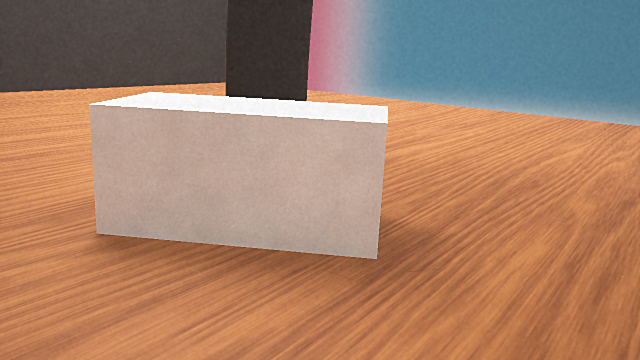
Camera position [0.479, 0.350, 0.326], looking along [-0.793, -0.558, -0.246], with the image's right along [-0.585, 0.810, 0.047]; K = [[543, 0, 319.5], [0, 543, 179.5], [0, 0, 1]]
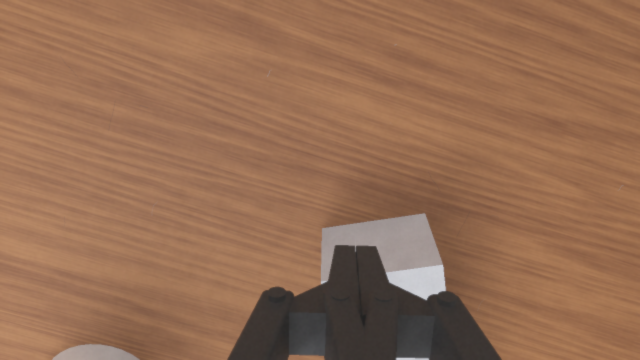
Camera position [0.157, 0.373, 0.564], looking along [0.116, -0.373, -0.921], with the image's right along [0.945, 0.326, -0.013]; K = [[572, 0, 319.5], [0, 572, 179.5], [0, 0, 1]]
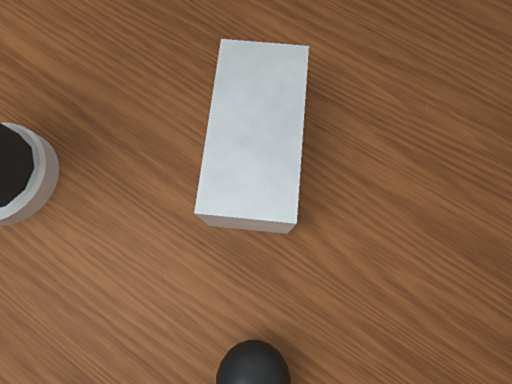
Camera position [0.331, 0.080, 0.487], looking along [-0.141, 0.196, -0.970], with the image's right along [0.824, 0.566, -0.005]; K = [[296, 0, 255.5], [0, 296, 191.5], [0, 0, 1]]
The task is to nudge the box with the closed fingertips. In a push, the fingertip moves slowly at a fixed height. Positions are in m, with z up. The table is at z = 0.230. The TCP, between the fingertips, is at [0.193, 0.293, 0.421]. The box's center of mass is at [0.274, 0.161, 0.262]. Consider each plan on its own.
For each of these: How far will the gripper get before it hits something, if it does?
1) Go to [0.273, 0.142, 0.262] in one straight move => About 0.189 m
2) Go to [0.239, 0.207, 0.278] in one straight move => About 0.155 m
